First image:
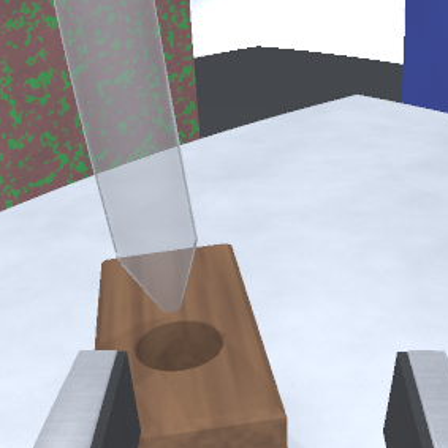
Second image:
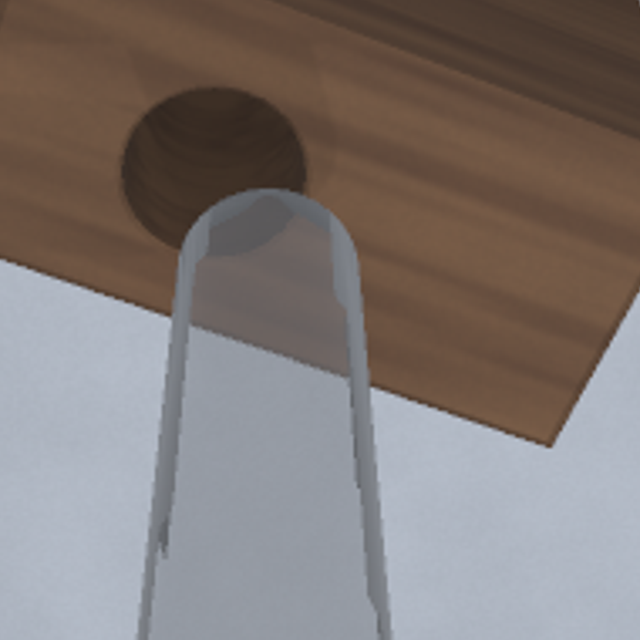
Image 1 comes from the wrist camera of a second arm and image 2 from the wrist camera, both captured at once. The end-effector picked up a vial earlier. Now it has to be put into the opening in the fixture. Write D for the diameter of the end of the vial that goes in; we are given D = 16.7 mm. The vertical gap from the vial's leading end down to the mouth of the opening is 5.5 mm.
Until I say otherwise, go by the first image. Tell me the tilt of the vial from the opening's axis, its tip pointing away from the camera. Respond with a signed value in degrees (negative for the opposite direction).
+2

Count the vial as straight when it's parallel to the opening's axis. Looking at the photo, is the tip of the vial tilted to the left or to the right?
To the right.

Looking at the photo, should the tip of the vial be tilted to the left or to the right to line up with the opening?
To the left.

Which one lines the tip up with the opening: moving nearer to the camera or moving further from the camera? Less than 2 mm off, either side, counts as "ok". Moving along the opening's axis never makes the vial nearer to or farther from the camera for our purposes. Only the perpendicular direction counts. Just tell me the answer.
Nearer

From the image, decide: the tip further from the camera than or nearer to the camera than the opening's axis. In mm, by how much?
5.7 mm further
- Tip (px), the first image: (171, 307)
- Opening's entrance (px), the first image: (178, 342)
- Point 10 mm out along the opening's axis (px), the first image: (173, 302)
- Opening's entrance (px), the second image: (213, 177)
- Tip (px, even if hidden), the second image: (268, 215)
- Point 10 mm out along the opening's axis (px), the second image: (211, 221)
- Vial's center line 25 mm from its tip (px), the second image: (267, 318)
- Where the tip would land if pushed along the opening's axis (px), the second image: (268, 191)
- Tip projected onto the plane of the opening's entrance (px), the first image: (174, 328)
